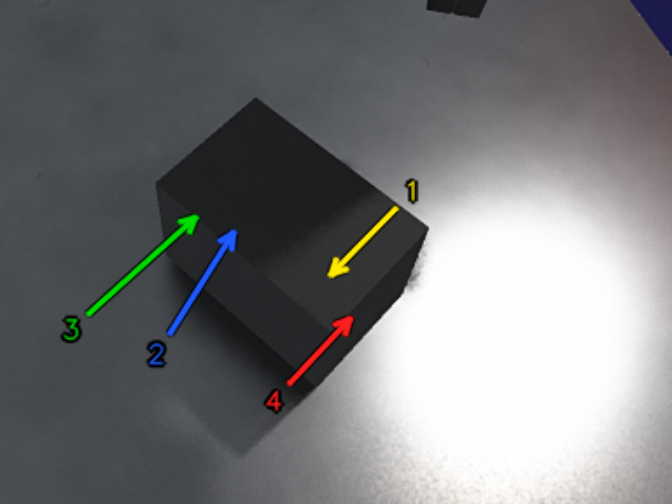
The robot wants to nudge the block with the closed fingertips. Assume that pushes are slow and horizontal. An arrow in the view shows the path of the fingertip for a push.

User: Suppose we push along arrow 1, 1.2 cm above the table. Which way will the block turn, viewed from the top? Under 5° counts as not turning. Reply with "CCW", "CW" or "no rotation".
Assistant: CW
